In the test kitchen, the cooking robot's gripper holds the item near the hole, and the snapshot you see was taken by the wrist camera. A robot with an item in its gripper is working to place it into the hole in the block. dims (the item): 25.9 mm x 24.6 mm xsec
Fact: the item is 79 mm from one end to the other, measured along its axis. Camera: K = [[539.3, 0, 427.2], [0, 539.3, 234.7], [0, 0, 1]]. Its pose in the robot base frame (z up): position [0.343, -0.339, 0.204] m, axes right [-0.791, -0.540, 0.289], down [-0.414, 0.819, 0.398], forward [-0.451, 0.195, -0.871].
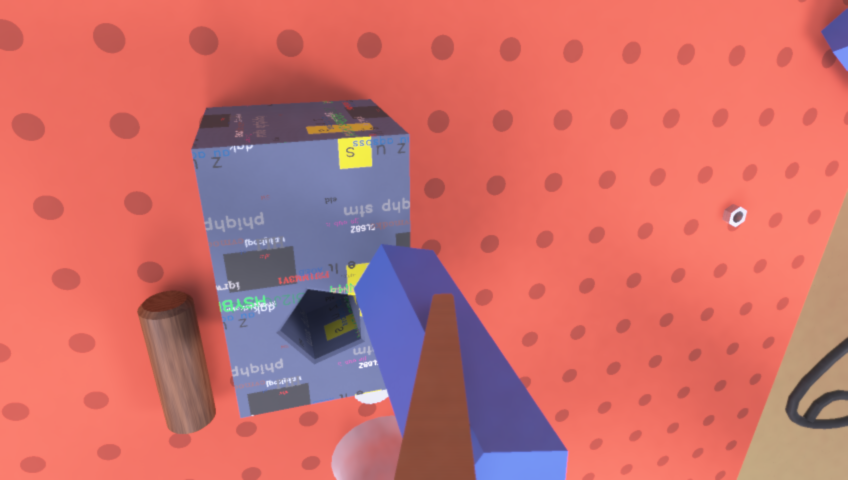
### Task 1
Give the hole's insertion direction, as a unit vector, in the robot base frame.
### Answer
[0.00, 0.00, -1.00]
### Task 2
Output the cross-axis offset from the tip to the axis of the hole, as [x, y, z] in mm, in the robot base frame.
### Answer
[7.5, 27.6, 0.0]
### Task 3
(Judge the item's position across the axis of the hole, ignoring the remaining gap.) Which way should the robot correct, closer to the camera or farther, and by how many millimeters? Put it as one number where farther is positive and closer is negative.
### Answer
+12.9 mm
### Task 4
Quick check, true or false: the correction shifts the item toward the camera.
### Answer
False
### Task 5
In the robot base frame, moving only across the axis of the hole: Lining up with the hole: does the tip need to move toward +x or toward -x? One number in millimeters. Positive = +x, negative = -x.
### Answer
7.5
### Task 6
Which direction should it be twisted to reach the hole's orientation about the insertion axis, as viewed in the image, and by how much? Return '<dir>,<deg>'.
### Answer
clockwise,3
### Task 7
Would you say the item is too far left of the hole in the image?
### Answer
No
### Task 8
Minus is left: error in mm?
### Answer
25.5 mm
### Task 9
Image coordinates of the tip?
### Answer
[398, 280]
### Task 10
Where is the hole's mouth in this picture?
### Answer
[325, 324]
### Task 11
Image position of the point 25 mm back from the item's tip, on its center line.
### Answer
[421, 327]
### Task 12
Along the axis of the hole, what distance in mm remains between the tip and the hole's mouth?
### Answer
11.0 mm
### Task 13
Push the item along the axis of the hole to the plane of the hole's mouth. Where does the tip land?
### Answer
[390, 264]
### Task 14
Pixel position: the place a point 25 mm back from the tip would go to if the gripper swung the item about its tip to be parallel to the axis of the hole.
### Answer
[422, 326]
